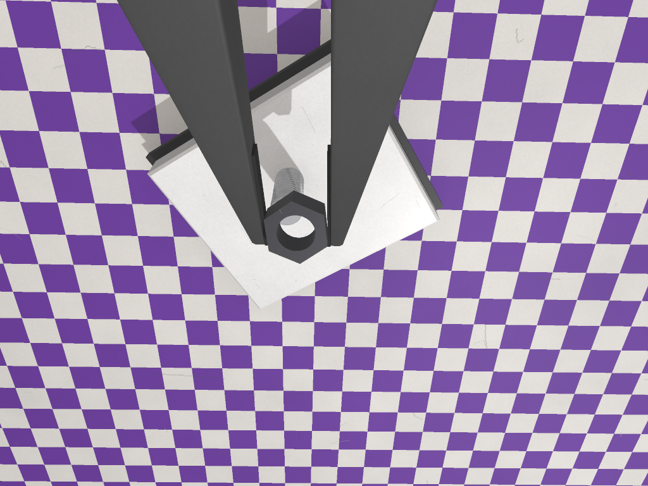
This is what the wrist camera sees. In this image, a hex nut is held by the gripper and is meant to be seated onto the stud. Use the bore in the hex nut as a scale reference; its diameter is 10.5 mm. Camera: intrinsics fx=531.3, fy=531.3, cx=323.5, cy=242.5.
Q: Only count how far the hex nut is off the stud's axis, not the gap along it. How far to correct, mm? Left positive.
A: 3.7 mm

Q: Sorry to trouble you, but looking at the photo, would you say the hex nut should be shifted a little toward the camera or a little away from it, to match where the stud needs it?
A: away

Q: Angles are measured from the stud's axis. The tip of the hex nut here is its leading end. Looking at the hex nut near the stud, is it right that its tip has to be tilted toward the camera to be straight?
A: Yes
